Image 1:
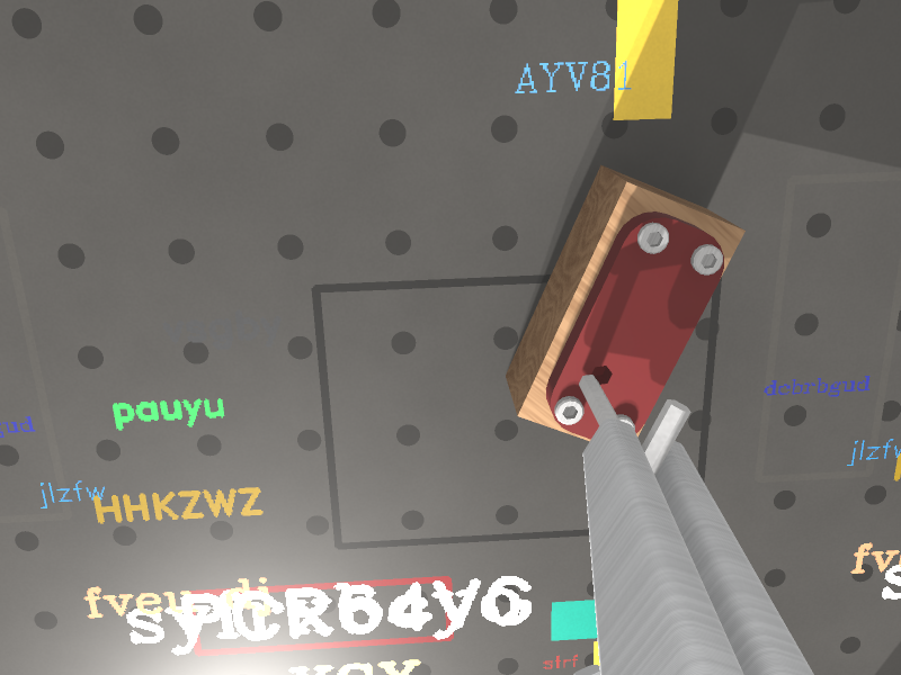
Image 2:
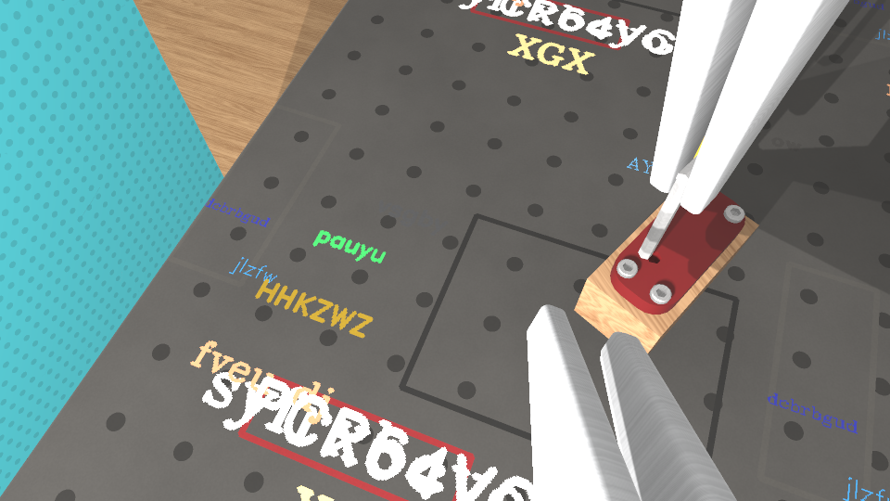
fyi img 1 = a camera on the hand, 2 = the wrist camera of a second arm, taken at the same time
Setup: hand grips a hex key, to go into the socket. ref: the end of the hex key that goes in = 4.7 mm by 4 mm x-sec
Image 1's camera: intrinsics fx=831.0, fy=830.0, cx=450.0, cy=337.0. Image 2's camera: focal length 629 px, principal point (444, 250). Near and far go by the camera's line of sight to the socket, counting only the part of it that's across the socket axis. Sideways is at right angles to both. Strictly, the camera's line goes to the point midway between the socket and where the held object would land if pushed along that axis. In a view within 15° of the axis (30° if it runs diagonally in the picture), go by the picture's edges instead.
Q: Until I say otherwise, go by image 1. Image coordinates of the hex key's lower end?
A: (588, 382)
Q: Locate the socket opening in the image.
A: (601, 375)
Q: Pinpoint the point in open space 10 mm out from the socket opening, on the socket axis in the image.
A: (611, 392)
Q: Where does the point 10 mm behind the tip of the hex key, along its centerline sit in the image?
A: (597, 399)
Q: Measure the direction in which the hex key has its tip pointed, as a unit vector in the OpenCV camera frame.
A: [-0.05, -0.34, 0.94]
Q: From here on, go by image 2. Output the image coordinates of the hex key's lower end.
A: (644, 254)
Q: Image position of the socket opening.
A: (654, 257)
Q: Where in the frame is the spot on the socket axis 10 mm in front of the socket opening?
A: (662, 242)
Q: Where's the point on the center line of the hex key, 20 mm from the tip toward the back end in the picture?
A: (661, 223)
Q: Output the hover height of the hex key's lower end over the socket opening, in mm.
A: 1.5
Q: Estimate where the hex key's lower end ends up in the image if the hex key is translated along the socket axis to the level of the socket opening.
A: (643, 256)
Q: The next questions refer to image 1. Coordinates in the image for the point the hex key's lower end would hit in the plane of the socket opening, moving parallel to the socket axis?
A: (586, 380)
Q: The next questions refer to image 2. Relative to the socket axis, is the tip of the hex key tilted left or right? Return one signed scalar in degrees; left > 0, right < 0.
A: 0
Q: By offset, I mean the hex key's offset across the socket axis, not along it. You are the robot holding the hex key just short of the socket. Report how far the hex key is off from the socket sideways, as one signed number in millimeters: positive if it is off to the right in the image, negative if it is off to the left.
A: -3.2 mm
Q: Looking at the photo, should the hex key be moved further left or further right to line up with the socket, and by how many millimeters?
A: Further right, 3.2 mm
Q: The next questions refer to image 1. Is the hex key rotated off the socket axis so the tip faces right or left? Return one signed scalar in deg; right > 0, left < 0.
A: 0
